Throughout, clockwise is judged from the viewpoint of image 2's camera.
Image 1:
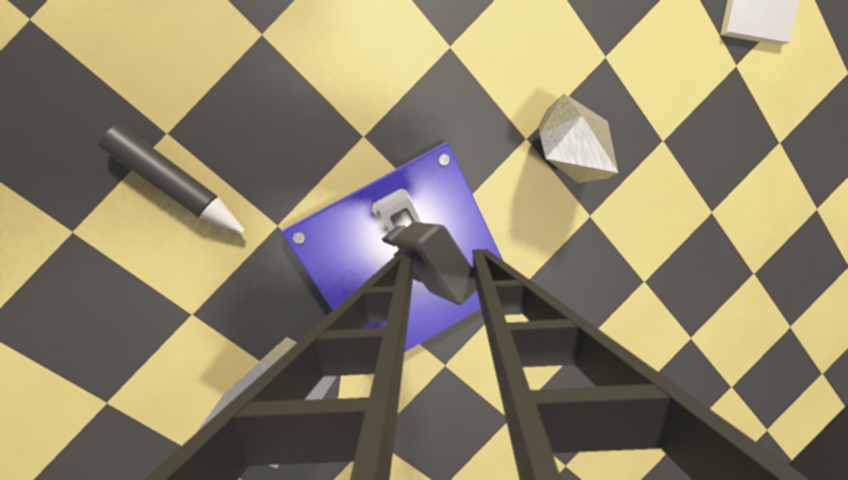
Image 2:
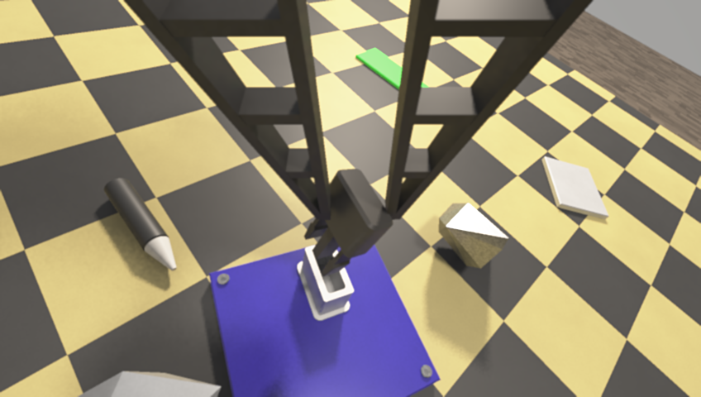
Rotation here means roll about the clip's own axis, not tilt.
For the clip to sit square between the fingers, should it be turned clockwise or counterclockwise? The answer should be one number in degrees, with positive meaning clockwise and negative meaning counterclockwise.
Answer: 32
